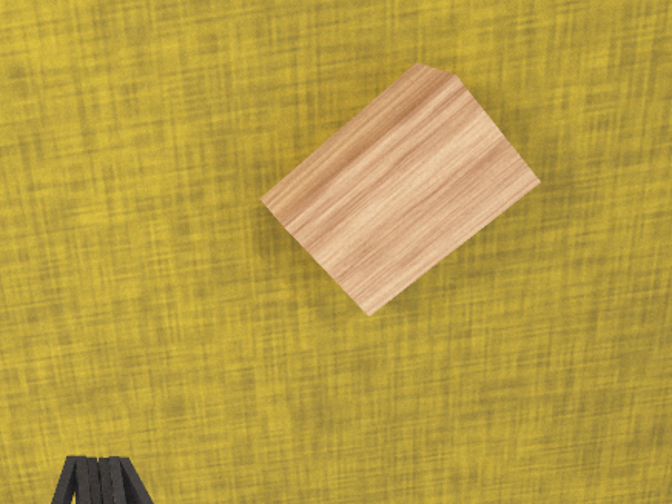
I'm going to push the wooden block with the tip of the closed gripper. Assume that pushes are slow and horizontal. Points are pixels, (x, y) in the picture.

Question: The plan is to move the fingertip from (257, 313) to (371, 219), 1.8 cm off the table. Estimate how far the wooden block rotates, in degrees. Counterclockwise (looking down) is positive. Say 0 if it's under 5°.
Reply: 0
